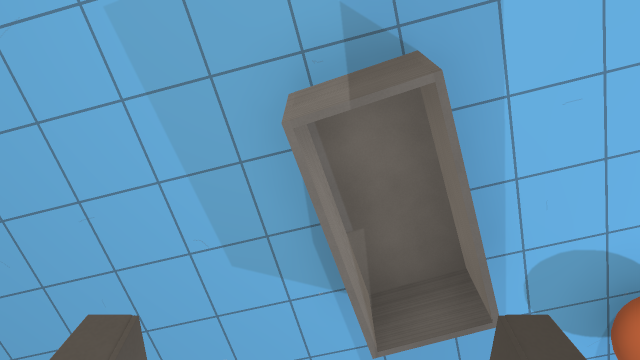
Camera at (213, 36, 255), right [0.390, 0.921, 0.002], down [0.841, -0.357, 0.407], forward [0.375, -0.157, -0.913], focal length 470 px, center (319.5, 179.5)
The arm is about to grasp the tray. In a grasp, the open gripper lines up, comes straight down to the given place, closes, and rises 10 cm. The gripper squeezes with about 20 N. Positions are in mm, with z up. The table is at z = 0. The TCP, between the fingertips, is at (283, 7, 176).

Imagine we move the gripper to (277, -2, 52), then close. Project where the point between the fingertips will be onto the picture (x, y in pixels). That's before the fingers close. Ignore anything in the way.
(296, 145)

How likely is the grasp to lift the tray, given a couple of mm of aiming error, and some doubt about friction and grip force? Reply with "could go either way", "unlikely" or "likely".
could go either way
